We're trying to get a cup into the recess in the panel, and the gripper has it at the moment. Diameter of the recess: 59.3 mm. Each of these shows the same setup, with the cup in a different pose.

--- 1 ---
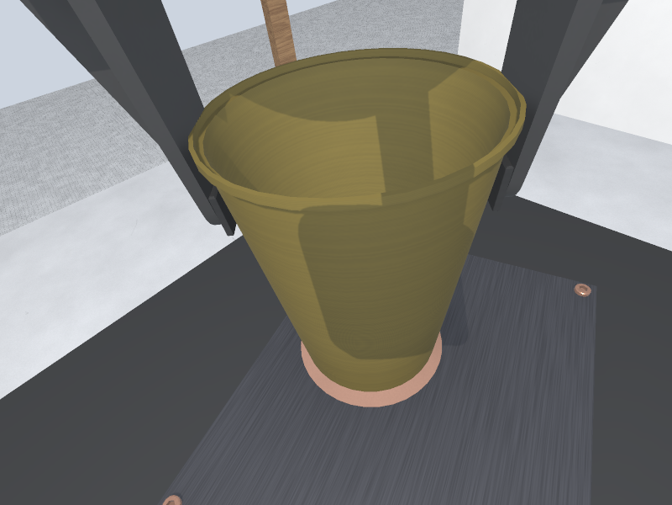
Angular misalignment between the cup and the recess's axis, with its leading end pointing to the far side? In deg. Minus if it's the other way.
0

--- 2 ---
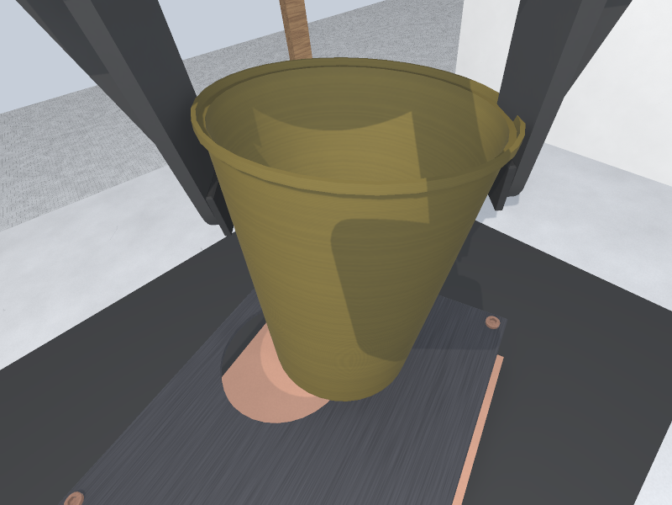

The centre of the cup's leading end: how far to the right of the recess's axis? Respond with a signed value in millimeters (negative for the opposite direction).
+24.9

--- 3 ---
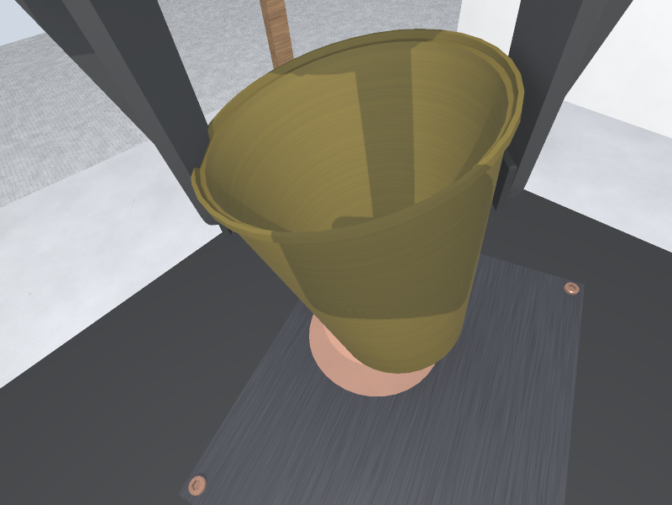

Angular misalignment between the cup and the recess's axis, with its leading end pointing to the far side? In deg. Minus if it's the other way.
+2

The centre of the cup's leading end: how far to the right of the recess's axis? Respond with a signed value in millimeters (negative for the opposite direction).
+9.8

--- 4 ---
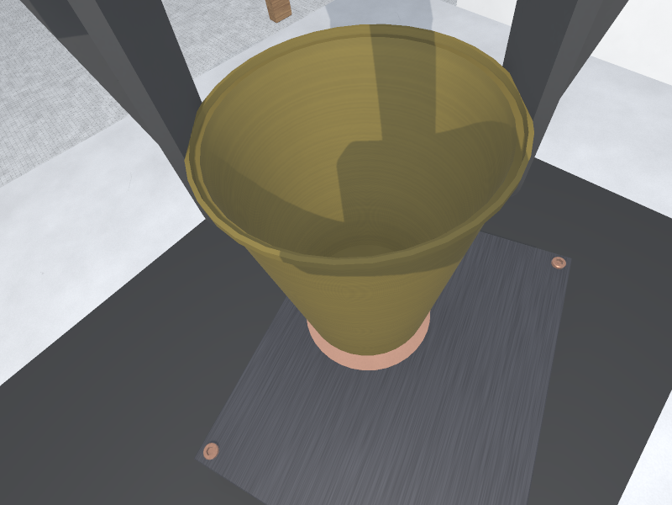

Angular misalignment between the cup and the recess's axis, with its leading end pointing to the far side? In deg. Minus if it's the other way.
0

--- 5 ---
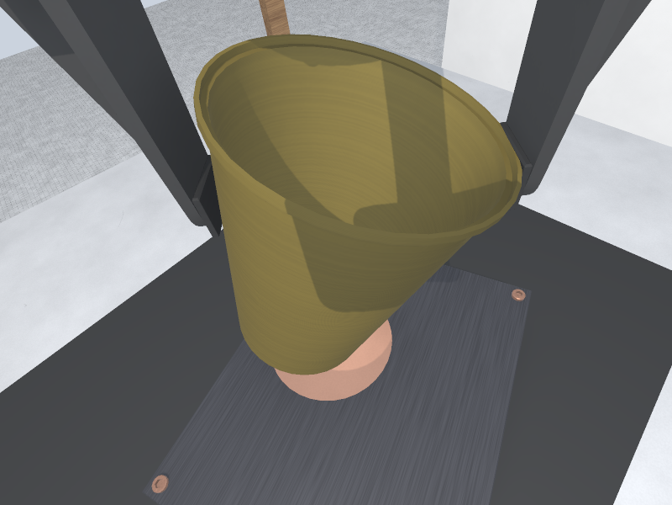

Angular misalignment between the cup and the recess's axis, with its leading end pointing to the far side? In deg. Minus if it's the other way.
+6

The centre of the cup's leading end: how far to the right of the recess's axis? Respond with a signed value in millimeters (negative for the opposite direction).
-8.0

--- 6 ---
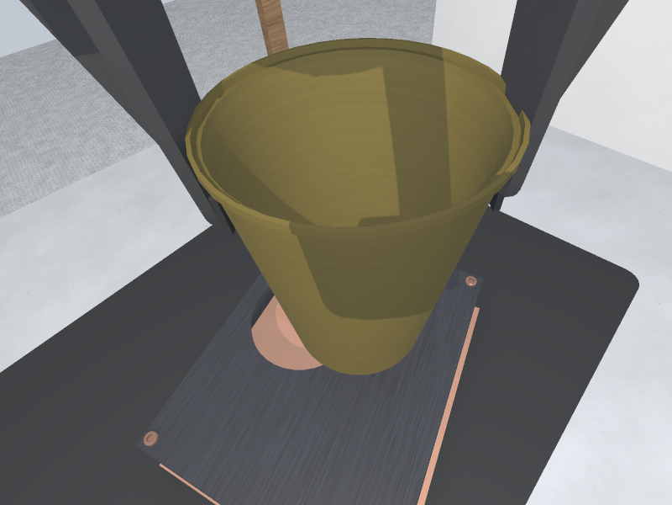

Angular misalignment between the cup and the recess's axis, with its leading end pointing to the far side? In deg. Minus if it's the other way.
+1

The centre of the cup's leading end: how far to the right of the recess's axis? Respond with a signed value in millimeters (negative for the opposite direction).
+25.5

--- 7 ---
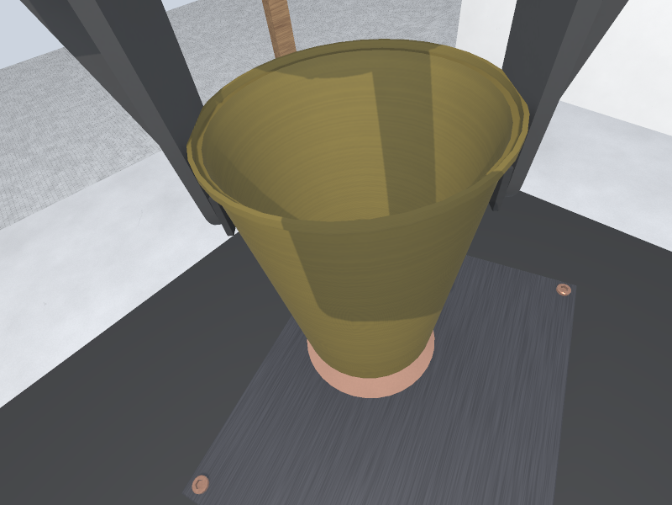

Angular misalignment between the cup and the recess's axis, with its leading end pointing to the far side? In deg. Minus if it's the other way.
0

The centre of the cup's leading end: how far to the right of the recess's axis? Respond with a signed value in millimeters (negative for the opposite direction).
0.0

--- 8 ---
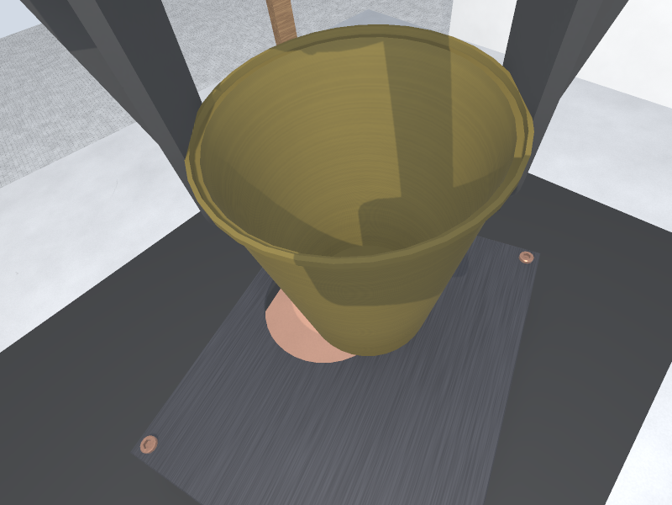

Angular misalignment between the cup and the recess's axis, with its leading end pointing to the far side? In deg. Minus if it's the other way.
+5

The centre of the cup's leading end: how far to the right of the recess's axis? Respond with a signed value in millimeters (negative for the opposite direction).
+18.0
